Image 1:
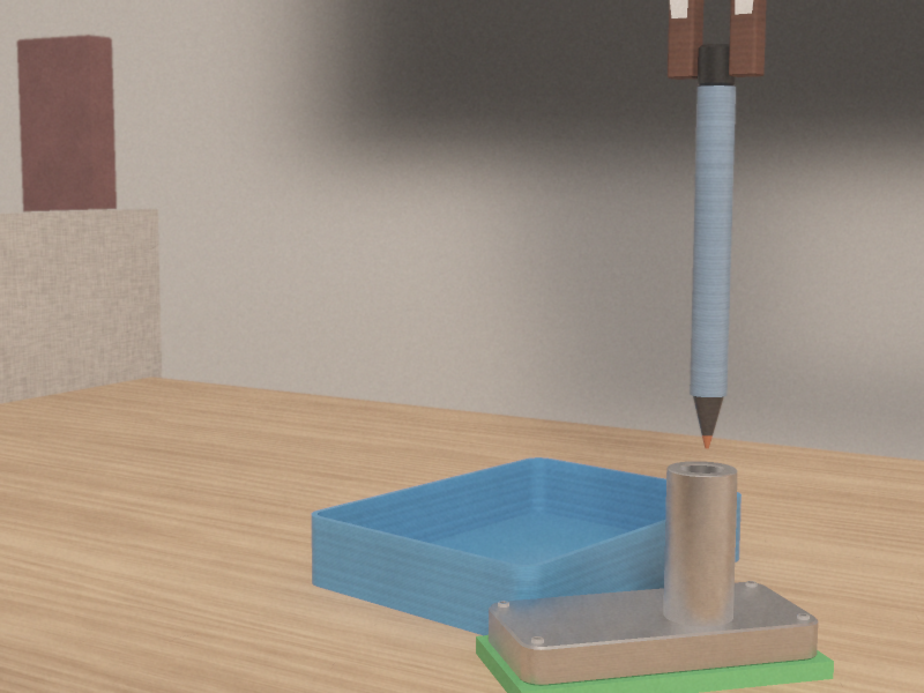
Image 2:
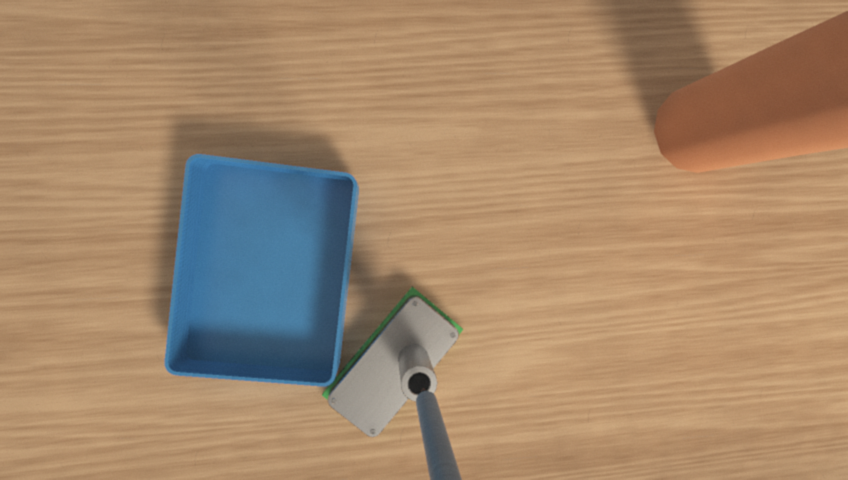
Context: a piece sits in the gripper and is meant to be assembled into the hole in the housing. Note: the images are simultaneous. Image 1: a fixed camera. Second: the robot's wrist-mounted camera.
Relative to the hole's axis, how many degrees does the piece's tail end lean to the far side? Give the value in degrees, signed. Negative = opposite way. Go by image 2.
0
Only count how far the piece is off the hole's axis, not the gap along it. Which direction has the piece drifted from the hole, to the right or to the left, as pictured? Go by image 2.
It has drifted to the right.
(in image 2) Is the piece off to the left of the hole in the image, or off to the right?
It's off to the right.
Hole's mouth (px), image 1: (702, 468)
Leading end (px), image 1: (706, 448)
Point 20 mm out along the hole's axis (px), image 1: (703, 409)
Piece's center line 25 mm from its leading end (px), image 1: (708, 373)
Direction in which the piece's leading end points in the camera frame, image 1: [0.00, 0.99, 0.13]
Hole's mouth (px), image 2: (419, 383)
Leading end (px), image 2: (423, 389)
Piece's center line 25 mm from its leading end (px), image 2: (427, 406)
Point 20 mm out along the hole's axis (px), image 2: (422, 396)
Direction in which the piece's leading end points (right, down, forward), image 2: [-0.10, -0.02, 1.00]
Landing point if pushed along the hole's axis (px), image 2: (422, 385)
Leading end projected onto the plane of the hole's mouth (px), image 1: (706, 469)
